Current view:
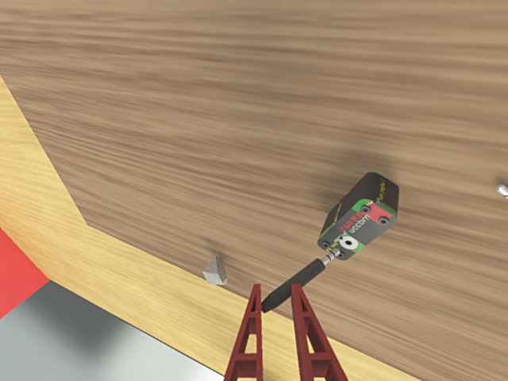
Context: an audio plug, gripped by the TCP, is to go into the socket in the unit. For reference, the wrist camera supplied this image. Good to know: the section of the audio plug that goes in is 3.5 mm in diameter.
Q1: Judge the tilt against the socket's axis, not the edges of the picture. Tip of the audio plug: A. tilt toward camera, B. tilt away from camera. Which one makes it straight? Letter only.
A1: B

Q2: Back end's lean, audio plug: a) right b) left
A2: b

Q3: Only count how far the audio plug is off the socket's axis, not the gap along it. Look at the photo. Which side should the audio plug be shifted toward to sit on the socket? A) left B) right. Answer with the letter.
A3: B

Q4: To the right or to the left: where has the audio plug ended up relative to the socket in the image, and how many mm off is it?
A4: To the left, 4.3 mm
